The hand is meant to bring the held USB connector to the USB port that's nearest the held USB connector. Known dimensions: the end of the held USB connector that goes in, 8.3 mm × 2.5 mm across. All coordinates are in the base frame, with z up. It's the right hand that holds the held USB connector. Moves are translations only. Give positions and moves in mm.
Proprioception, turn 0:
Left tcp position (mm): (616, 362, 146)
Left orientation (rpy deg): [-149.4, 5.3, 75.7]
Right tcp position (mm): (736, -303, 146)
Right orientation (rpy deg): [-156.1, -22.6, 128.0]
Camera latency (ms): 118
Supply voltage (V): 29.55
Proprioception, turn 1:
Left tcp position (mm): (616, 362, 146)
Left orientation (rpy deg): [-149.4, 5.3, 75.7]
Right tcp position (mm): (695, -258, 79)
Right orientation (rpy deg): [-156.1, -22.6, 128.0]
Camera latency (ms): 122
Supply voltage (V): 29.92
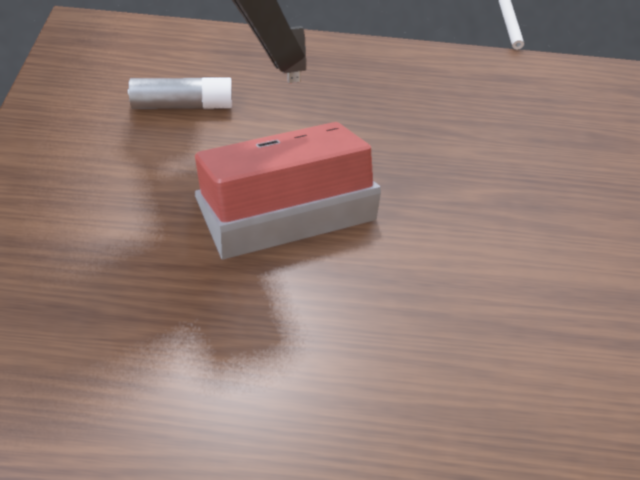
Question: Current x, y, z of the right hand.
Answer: (695, -258, 79)
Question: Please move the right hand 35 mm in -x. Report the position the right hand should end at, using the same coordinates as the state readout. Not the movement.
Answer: (660, -258, 79)
